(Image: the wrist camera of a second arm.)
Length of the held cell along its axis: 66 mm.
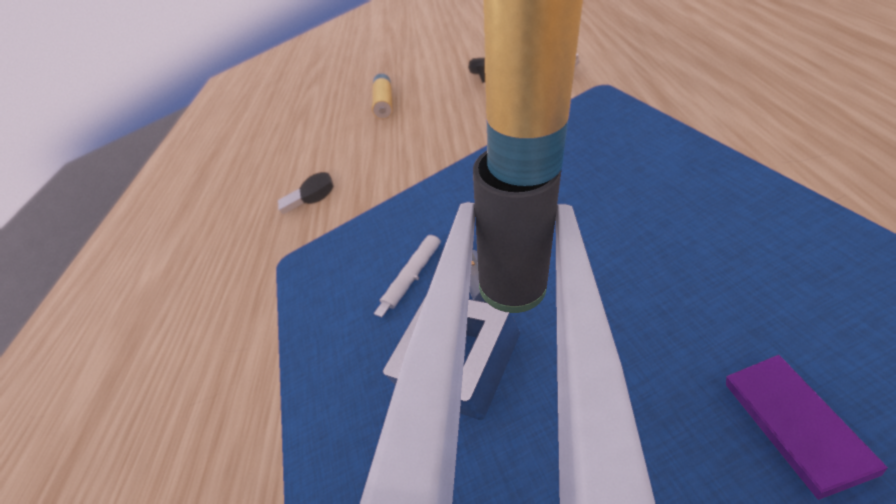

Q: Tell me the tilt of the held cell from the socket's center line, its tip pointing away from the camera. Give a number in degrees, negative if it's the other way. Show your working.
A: Tip at x=524, y=163
30 mm back along its center line: x=530, y=40
If it were straight, that would be at x=530, y=40
The difference has a component of 0.0 px away from the camera
At about 2.21 px/mm, that's 0.0 / 2.21 = 0.0 mm
Its tail end leans asin(0.0 / 30) = 0° that way
=> 0
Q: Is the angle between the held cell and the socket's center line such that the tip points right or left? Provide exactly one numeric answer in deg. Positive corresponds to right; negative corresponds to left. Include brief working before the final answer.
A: Tip at x=524, y=163
30 mm back along its center line: x=530, y=40
If it were straight, that would be at x=530, y=40
The difference has a component of 0.0 px left
At about 5.12 px/mm, that's 0.0 / 5.12 = 0.0 mm
Its tail end leans asin(0.0 / 30) = 0° that way
=> 0
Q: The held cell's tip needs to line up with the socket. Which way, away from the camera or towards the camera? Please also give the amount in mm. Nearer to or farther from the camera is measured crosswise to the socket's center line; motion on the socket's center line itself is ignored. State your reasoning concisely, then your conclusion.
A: Tip at x=524, y=163, socket at x=516, y=167
Gap along the axis ≈ 0.5 mm
Pushed straight in, it lands at x=524, y=164
Its miss has a component of 2.7 px away from the camera
Scale that way ≈ 2.5 px/mm
Offset = 2.7 / 2.5 = 1.1 mm
=> Towards, 1.1 mm
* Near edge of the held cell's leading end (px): x=523, y=187
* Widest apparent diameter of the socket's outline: 77 px
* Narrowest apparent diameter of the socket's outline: 47 px
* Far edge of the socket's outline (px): x=517, y=144
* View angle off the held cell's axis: 53°
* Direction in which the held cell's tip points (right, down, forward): [0.08, 0.67, 0.74]
